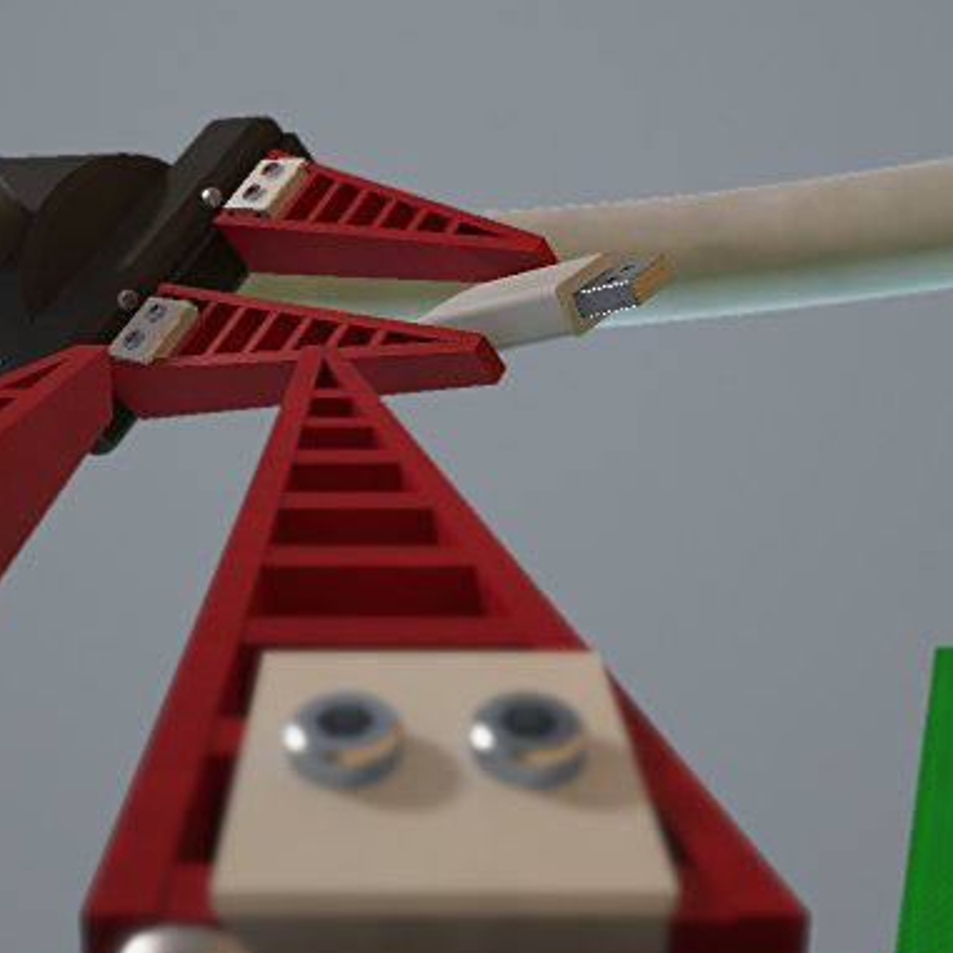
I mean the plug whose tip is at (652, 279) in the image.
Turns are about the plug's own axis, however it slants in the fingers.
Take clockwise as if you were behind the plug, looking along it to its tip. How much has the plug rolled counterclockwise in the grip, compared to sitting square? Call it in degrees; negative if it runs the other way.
25

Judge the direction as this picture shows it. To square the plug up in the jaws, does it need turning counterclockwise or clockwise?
Counterclockwise

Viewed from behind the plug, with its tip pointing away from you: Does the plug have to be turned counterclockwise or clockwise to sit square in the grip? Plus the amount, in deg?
Clockwise, 25 degrees
